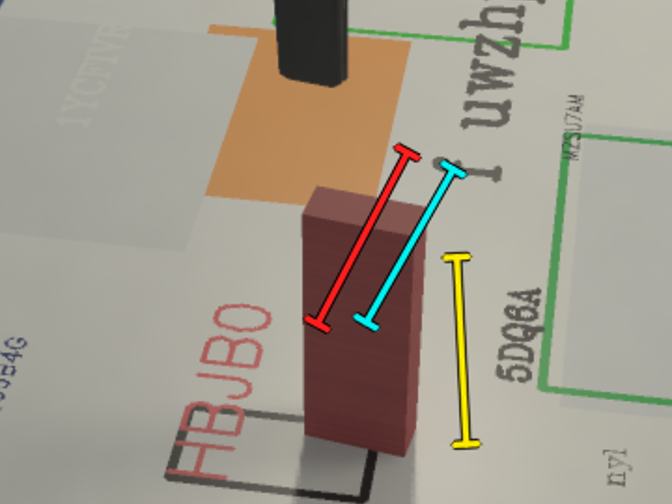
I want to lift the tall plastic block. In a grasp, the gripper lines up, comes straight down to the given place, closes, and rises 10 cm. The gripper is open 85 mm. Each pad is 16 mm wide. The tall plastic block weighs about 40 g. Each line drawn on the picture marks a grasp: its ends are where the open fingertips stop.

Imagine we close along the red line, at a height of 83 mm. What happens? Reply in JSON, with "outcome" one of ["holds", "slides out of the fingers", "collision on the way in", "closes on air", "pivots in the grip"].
{"outcome": "holds"}
